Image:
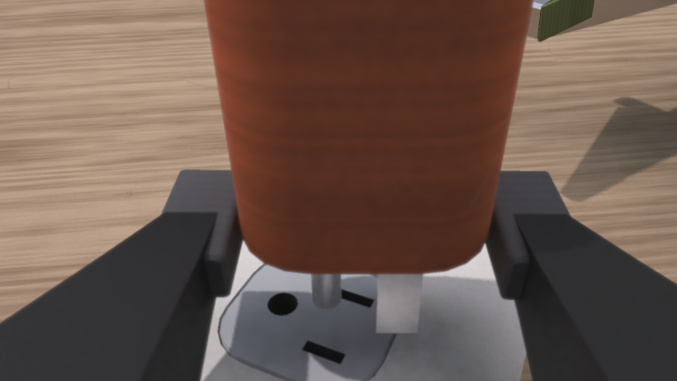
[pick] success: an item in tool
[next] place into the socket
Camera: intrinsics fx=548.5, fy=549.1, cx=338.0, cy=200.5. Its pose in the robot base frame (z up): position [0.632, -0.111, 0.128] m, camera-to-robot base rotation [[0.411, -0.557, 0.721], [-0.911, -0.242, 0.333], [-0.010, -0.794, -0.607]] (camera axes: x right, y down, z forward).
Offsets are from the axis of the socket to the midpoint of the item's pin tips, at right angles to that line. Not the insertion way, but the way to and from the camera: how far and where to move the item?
1 mm farther from the camera
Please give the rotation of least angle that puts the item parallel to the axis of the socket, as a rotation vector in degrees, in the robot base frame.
[0, 0, 0]
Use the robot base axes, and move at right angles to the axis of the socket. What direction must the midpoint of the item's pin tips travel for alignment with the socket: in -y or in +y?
+y
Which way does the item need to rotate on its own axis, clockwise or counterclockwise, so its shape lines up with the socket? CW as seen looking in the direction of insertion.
clockwise
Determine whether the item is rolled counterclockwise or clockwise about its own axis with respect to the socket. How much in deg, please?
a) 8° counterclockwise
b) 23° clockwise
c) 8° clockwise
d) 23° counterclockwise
d
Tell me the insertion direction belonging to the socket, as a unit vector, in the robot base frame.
[0.00, 0.00, -1.00]
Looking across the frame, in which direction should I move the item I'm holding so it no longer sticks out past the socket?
To the left.
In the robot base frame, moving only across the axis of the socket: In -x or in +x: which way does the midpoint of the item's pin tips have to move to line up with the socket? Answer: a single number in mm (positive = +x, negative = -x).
-2
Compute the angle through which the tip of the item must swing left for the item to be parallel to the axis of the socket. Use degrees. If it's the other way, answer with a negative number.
0
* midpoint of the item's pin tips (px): [362, 300]
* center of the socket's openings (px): [312, 314]
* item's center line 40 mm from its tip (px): [365, 73]
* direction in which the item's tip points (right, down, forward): [0.02, 0.80, 0.60]
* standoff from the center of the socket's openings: 5 mm
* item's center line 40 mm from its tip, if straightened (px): [367, 73]
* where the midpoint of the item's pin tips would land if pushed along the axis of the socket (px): [362, 318]
